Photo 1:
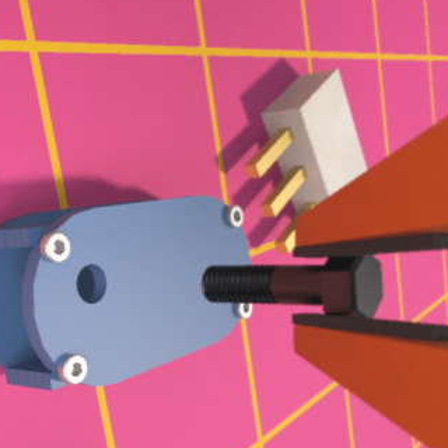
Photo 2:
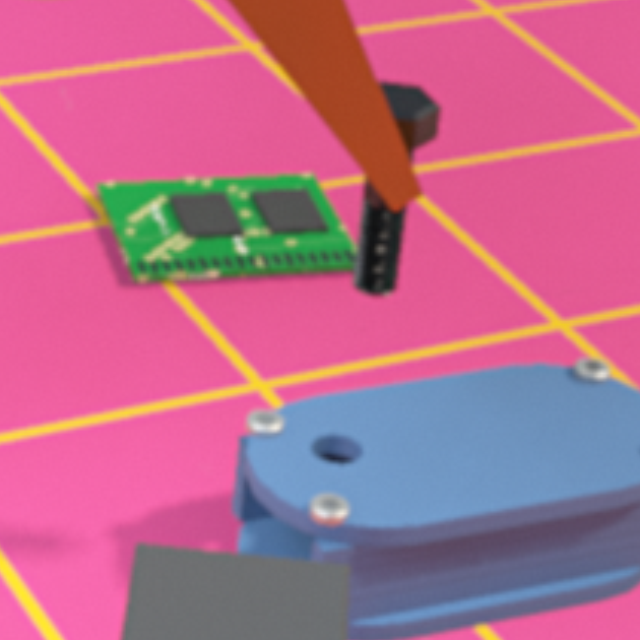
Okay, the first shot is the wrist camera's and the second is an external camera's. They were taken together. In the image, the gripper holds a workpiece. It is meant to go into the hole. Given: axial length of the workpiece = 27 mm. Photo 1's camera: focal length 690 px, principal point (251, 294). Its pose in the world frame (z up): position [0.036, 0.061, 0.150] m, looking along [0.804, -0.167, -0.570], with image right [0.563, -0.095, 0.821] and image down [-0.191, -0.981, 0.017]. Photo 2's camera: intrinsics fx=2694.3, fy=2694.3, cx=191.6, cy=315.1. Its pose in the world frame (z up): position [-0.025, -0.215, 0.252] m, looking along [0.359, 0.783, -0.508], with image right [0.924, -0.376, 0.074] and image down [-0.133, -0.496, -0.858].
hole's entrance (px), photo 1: (92, 283)
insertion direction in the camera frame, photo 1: [-0.82, -0.02, 0.57]
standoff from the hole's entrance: 24 mm
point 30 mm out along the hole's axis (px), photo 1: (231, 285)
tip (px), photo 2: (374, 286)
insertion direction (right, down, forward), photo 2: [-0.07, 0.86, 0.51]
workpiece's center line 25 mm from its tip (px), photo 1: (358, 285)
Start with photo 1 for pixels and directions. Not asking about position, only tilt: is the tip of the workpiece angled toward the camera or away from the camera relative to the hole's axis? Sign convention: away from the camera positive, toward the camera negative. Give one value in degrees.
0.0
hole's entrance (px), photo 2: (336, 449)
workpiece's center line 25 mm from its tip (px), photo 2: (396, 109)
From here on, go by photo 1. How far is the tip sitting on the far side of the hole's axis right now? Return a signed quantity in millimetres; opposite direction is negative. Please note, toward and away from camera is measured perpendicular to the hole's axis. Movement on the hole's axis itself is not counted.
2
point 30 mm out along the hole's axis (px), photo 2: (361, 249)
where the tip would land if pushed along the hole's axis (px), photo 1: (102, 282)
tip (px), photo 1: (212, 283)
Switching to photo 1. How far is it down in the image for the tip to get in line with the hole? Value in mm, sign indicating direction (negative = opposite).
0
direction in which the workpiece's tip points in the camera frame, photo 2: [-0.07, 0.86, 0.51]
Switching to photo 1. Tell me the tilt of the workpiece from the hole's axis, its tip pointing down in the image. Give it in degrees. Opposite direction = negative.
0.0
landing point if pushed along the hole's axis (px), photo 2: (354, 447)
